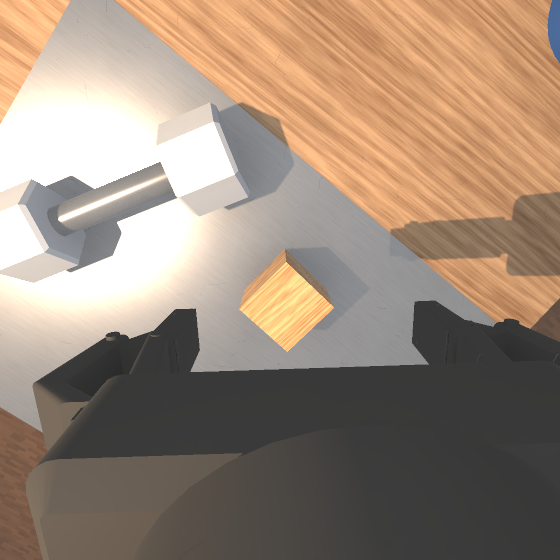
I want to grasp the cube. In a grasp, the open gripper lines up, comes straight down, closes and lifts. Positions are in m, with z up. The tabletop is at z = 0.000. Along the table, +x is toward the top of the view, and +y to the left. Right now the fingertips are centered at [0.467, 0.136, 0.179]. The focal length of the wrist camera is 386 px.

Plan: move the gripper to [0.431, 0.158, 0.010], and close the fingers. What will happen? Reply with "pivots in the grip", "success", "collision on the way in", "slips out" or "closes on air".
collision on the way in

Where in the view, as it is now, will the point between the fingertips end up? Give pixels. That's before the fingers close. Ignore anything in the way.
[266, 290]
